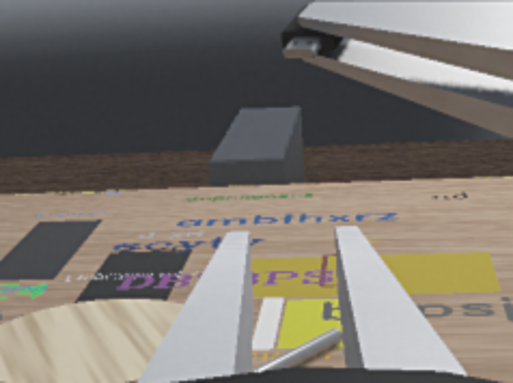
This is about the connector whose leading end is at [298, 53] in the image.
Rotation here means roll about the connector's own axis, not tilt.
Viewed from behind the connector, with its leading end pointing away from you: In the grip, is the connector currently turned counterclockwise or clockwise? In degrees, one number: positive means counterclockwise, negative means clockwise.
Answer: -8
